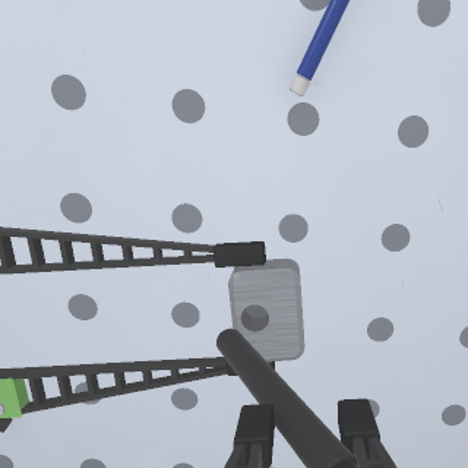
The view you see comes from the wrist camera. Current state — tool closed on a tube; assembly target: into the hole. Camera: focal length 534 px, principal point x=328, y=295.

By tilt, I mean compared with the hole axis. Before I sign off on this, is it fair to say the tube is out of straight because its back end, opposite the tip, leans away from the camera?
No

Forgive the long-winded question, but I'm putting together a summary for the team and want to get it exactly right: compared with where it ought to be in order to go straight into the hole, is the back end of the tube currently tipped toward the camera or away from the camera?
Toward

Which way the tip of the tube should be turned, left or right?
It should be turned to the right.

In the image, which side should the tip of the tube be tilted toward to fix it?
Right

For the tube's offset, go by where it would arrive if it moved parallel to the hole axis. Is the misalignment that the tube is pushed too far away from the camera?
Yes

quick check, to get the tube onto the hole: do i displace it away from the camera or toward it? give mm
toward the camera, 7.0 mm

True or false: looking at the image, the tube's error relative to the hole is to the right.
False

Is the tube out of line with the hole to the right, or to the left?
left

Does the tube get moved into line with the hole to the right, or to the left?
right
